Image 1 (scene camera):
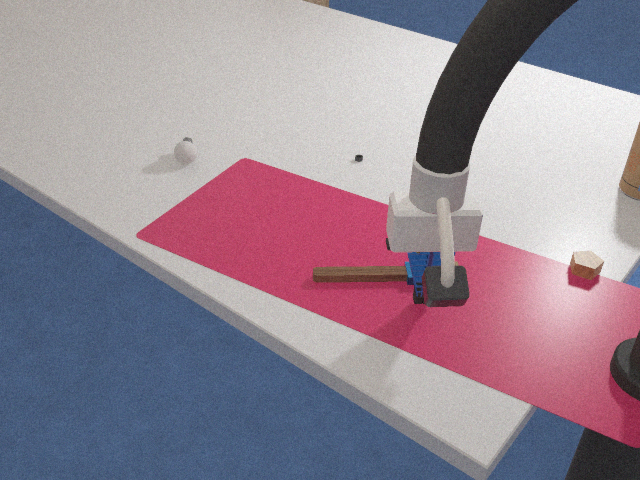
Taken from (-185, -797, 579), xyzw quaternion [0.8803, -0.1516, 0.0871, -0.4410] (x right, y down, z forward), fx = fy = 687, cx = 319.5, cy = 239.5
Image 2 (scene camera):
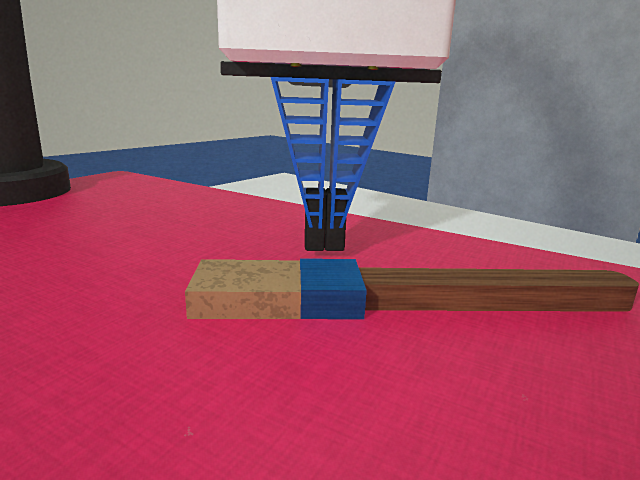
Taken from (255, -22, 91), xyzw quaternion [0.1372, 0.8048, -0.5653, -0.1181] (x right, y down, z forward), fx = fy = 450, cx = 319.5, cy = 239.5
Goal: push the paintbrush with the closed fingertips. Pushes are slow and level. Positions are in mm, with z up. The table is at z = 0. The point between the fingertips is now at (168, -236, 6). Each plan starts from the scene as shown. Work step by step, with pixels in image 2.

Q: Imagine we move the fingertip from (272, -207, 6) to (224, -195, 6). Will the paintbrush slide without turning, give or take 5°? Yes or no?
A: Center of mass: (386, 288)
Path: (115, 292) to (236, 290)
The line of the push goes through the center of mass.
That leaves almost no lever to turn it.
Answer: Yes

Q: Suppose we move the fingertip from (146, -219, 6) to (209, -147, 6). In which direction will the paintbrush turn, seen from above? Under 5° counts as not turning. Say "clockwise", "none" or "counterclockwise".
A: Center of mass: (386, 288)
Path: (375, 252) to (308, 343)
Looking along the push, its line passes 15 mm right of the center of mass.
Pushing on the right turns it counterclockwise.
Answer: counterclockwise

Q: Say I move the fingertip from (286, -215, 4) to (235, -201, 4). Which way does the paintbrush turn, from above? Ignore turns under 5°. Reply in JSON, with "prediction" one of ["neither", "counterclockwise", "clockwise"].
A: Center of mass: (386, 288)
Path: (78, 293) to (208, 292)
Looking along the push, its line passes 2 mm left of the center of mass.
That leaves almost no lever to turn it.
Answer: {"prediction": "neither"}

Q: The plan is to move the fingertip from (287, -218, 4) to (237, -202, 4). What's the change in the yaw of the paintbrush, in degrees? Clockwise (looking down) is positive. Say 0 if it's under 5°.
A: Center of mass: (386, 288)
Path: (76, 289) to (203, 290)
The line of the push goes through the center of mass.
That leaves almost no lever to turn it.
Answer: 0
